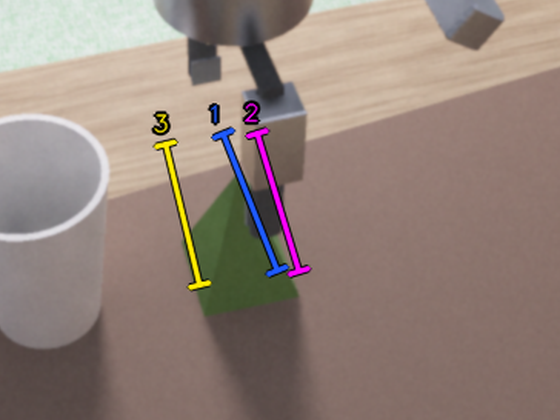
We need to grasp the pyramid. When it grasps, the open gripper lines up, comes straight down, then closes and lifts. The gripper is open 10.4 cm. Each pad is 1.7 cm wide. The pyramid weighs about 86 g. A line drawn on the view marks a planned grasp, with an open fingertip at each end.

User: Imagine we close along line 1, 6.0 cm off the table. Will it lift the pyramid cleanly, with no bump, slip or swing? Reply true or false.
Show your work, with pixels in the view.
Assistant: Open fingertips: (223, 134) and (277, 270)
Way in: clear.
The fingers overlap it by 2.3 cm from their tips.
Width at the pads: 1.7 cm
Once gripped, the pads press on it about 20° from head-on.
Weight: about 86 g
Center of mass: (239, 245), 0.3 cm horizontally from the middle of where it's gripped
The pads can hold that.
Answer: true
